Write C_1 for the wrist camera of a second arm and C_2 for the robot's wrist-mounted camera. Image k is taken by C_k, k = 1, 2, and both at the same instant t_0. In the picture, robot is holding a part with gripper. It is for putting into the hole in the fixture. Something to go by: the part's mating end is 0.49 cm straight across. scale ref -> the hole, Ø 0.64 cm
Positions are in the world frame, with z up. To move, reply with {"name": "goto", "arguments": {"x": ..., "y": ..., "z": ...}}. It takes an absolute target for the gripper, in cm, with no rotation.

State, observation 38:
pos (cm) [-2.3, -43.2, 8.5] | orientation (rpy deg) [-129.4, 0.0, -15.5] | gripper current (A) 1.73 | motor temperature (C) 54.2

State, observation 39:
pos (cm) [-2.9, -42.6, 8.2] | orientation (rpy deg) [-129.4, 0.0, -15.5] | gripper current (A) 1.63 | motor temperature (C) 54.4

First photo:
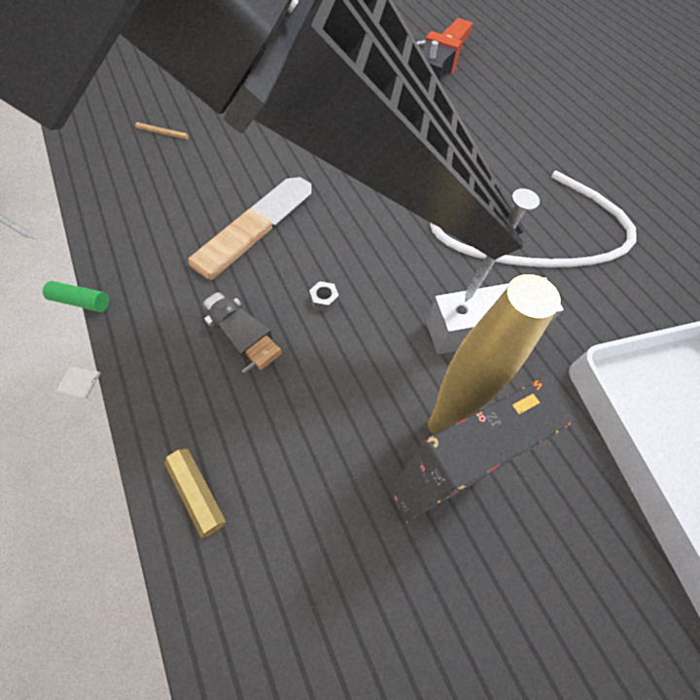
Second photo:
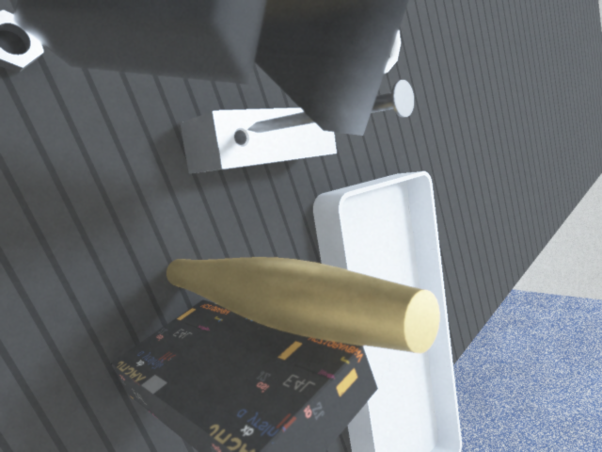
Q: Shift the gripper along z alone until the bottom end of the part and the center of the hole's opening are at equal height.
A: {"name": "goto", "arguments": {"x": -2.9, "y": -42.6, "z": 8.0}}
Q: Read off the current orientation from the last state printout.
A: [-129.4, 0.0, -15.5]
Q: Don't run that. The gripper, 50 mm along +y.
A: {"name": "goto", "arguments": {"x": -2.9, "y": -37.6, "z": 8.2}}
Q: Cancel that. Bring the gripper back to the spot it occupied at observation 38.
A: {"name": "goto", "arguments": {"x": -2.3, "y": -43.2, "z": 8.5}}
